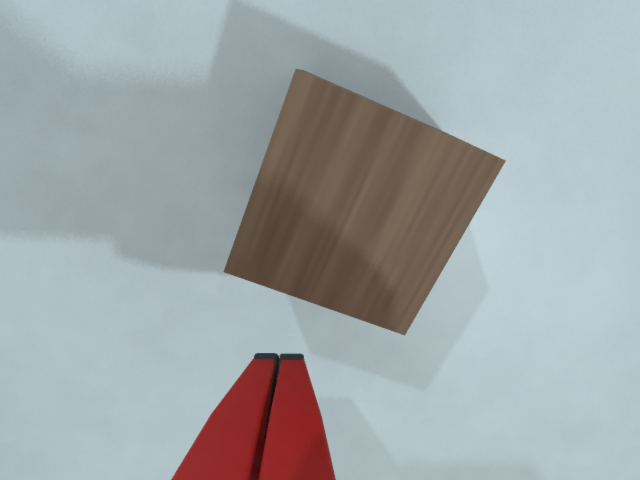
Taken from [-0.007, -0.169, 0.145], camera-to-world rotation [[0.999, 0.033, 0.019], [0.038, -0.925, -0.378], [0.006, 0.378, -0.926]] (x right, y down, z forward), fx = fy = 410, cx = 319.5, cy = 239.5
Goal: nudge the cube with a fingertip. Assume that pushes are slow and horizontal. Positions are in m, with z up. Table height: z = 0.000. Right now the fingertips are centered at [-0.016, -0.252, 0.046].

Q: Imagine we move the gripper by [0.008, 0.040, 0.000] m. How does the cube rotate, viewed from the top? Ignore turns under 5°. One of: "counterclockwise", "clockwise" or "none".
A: clockwise

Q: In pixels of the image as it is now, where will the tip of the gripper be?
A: [308, 251]

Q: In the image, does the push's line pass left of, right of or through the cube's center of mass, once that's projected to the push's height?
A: Left of it
